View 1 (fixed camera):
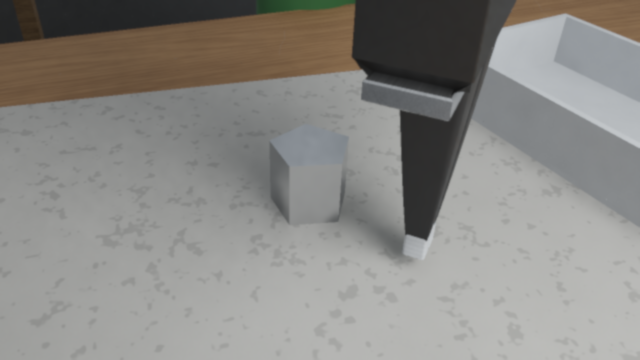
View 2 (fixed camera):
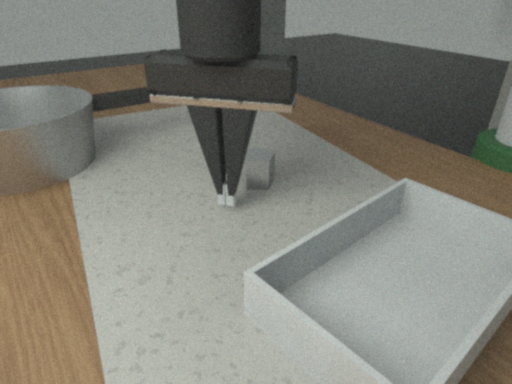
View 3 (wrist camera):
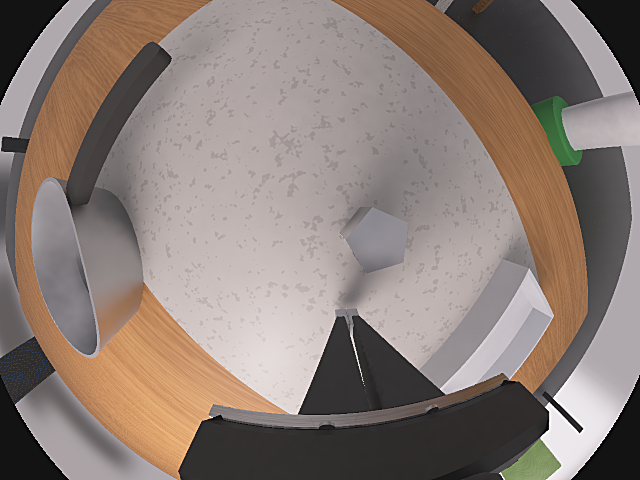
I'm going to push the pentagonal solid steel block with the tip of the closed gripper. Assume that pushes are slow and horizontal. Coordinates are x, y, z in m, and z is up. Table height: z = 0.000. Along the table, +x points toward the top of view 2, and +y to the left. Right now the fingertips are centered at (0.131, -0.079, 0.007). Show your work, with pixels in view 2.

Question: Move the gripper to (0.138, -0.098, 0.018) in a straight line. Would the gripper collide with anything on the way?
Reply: Path of the gripper's tip: (227, 203) to (248, 187)
Height above the table: 0.007 m to 0.018 m
Nothing is in the way.
Answer: No.
